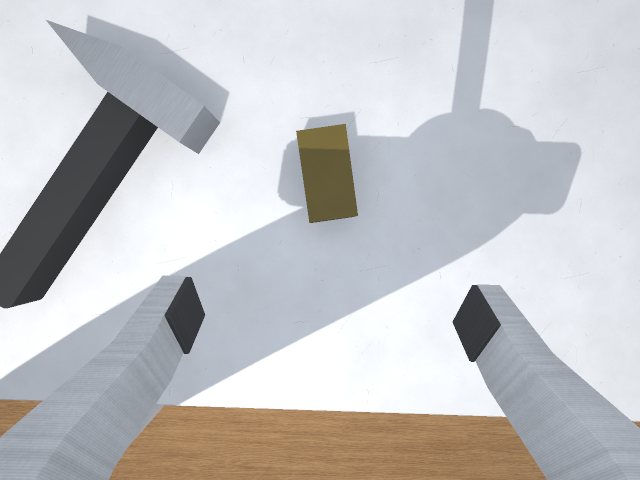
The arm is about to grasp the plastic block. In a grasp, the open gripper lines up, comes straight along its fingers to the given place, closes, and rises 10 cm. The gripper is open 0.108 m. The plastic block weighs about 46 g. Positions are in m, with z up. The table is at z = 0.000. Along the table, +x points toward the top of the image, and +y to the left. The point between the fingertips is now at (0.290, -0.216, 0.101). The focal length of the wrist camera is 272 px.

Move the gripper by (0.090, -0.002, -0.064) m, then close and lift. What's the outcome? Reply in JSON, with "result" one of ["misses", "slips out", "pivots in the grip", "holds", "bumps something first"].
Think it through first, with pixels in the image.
Open fingertips: (244, 129) and (415, 135)
Their height above the table: 0.037 m
Way in: clear.
Between the pads: nothing. They close 0.008 m short of it.
Answer: {"result": "misses"}
